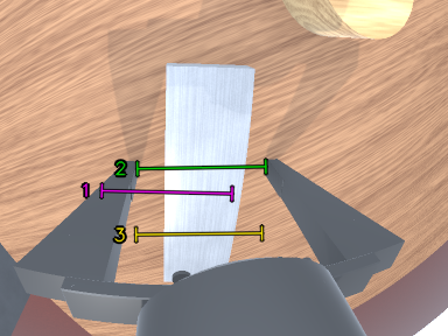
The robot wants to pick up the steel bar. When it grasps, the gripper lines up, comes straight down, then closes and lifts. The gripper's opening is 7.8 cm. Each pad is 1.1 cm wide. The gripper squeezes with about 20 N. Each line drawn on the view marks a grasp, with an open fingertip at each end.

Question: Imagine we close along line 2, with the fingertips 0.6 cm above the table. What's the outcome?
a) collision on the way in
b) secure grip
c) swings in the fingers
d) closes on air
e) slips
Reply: b
